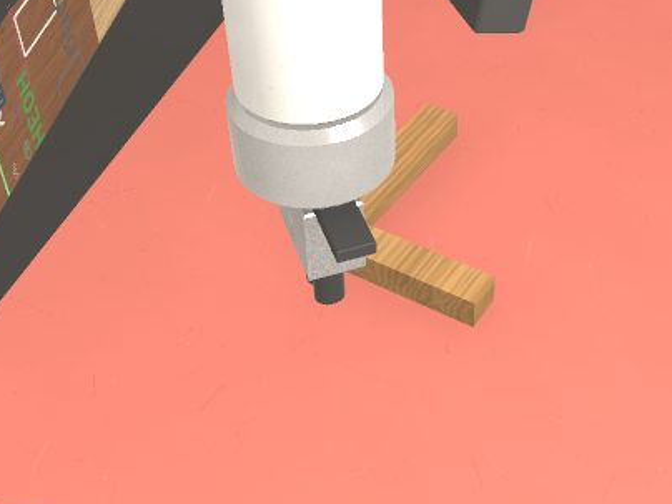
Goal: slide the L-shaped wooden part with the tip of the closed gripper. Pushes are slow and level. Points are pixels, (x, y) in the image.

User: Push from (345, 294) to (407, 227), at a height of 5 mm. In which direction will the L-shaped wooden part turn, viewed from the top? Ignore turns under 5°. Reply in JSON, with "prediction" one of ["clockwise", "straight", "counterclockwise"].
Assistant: {"prediction": "counterclockwise"}
